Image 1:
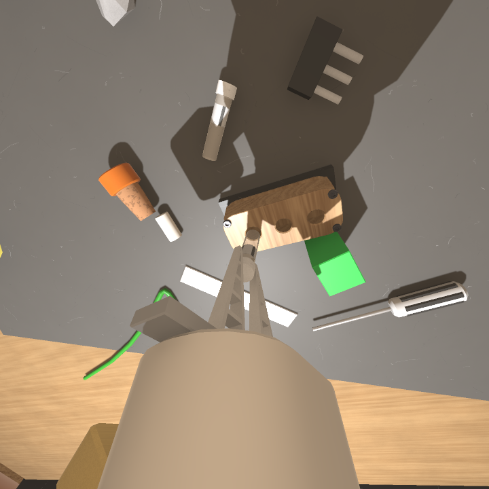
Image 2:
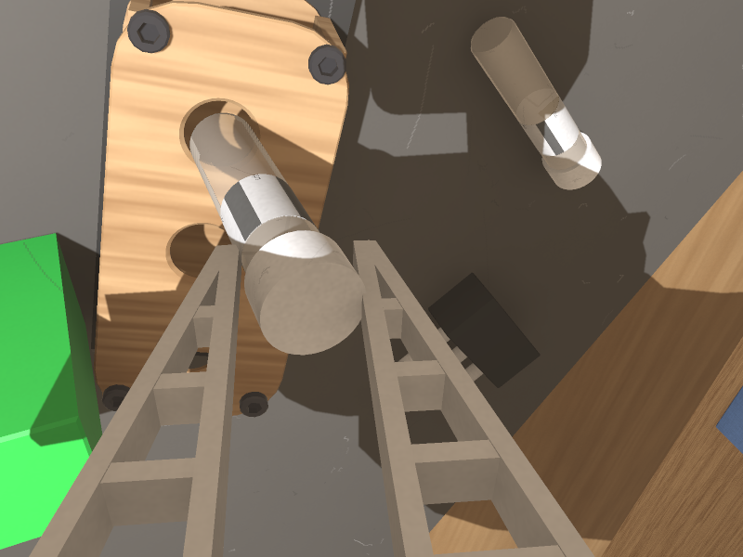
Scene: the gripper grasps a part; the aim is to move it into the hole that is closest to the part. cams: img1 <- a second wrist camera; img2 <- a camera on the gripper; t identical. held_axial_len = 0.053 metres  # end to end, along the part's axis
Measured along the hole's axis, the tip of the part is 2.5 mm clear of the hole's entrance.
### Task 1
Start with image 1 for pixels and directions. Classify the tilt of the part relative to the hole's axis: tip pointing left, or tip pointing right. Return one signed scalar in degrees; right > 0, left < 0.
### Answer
+6.1
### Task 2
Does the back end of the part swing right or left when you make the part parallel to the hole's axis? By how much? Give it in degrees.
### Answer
right, 6.1 deg
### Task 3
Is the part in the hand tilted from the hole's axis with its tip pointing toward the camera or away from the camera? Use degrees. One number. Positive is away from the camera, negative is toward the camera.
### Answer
+9.2
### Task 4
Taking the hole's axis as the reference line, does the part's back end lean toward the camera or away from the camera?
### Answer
toward
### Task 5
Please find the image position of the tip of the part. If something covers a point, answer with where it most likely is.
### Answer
[253, 235]
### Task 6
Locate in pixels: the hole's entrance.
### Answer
[253, 233]
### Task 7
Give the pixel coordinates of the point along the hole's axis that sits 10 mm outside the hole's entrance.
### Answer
[253, 241]
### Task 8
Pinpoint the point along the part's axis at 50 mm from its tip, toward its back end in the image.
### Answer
[243, 270]
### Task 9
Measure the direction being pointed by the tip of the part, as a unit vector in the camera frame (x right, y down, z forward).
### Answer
[0.15, -0.47, 0.87]
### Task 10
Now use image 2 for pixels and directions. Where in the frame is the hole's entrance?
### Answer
[220, 136]
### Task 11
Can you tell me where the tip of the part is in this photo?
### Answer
[221, 141]
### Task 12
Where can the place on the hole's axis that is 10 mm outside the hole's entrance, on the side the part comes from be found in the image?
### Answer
[221, 160]
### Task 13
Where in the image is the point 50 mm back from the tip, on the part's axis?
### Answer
[308, 298]
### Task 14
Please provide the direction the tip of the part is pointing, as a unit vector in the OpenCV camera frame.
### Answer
[-0.37, -0.53, 0.76]
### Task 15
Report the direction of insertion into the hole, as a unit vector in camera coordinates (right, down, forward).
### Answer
[-0.19, -0.57, 0.80]
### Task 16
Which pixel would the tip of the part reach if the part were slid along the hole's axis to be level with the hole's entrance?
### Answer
[221, 135]
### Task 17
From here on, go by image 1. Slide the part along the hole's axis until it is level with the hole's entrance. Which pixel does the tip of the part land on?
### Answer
[253, 233]
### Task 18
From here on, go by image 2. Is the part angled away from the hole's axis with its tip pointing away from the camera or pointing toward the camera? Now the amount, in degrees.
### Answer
away, 0.8 deg
